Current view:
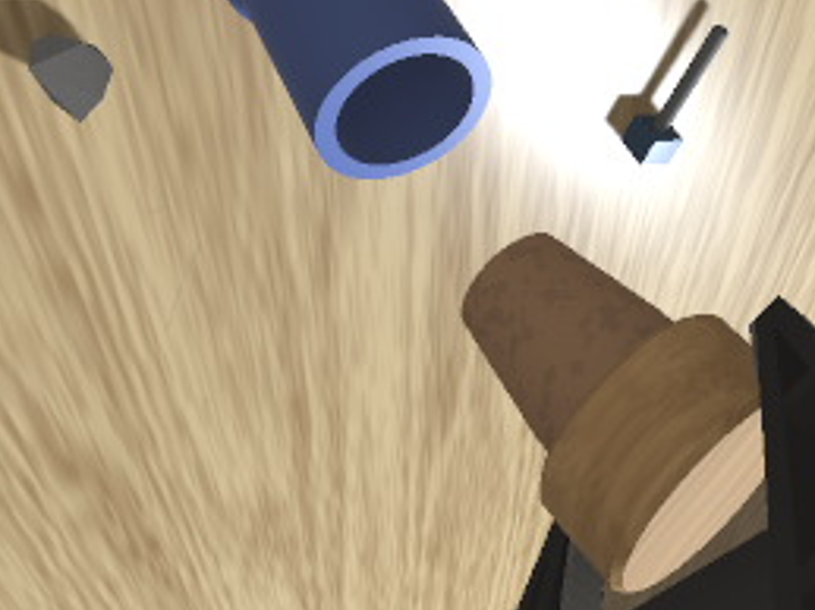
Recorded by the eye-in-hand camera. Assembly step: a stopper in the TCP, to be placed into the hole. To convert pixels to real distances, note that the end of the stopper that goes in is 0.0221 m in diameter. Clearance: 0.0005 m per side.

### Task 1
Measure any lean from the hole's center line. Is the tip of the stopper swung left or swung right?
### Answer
It's swung left.
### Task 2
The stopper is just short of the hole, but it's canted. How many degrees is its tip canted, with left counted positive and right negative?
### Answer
+11°
